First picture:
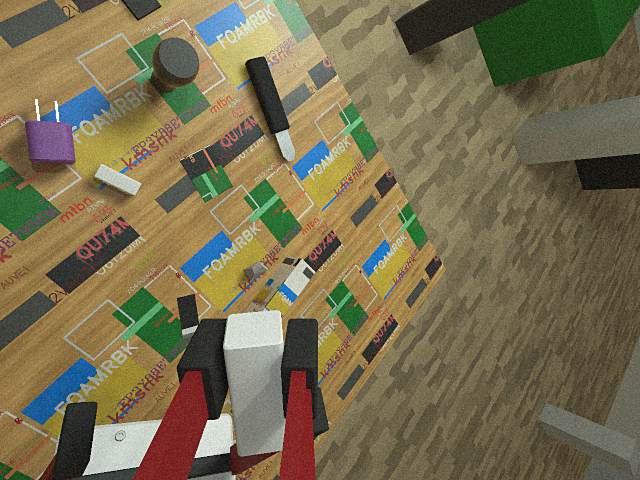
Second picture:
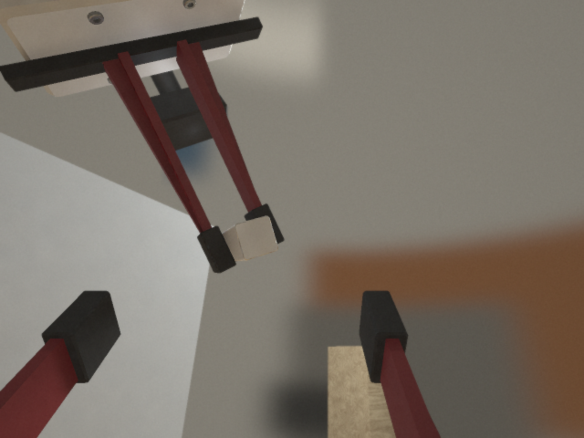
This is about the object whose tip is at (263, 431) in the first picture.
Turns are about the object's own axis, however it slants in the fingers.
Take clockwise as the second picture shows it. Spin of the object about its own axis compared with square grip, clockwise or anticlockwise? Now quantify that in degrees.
9.3 deg clockwise

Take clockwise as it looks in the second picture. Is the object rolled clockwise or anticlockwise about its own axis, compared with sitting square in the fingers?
Clockwise

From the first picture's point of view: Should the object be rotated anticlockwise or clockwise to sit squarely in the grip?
Clockwise

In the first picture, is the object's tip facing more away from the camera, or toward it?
Away

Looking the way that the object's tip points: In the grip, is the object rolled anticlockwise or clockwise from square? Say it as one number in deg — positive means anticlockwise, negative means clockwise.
9.3
